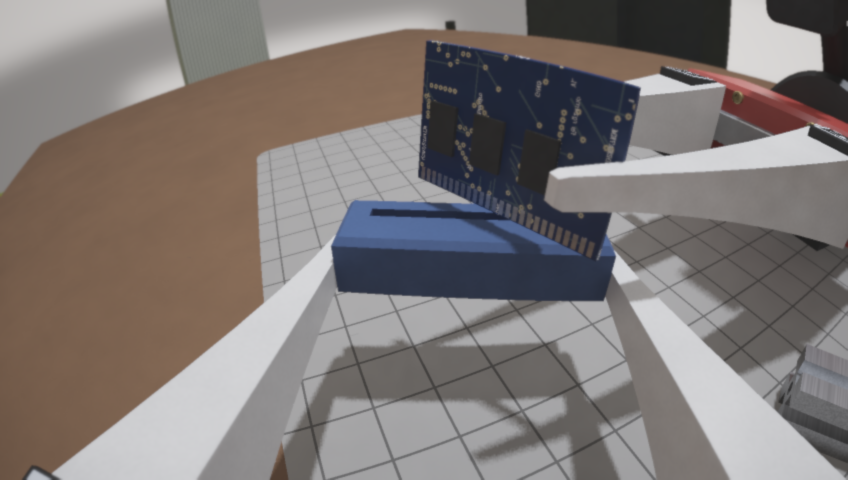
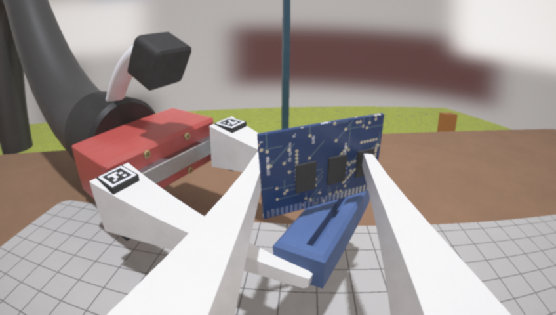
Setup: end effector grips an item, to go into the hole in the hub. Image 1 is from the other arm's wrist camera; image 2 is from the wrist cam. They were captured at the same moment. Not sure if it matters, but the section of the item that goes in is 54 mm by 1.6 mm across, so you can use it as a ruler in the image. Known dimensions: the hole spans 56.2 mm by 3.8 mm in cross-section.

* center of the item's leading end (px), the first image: (498,213)
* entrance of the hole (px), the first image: (479,215)
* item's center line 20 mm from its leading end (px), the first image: (509,133)
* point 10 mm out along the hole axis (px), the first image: (481,180)
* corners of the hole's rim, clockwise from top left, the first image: (372,208), (585,216), (588,223), (369,215)
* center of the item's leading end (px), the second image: (322,202)
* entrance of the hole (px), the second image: (336,208)
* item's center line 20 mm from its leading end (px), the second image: (325,162)
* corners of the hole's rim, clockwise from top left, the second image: (351,180), (358,181), (315,247), (305,244)
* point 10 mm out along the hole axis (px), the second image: (338,188)
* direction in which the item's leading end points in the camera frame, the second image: [0.03, 0.89, 0.46]
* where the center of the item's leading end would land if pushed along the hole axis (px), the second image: (322,210)
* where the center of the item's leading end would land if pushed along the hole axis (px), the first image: (497,227)
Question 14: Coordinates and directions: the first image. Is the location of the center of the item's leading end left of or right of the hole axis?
right
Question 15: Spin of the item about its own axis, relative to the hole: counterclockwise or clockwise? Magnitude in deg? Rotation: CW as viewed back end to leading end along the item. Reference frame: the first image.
40° clockwise
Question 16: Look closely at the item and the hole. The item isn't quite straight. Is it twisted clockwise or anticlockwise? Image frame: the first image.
clockwise
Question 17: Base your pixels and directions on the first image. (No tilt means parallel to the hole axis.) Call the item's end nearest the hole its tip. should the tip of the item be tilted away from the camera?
yes
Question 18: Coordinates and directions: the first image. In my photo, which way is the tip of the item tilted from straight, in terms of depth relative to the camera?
Toward the camera
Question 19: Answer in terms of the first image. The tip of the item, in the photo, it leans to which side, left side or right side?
left
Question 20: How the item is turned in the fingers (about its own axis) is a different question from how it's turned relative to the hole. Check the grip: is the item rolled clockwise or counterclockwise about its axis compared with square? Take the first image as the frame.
counterclockwise
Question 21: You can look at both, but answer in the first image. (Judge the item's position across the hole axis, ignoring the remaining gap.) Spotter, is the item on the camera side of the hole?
Yes
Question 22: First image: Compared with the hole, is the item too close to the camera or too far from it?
Too close
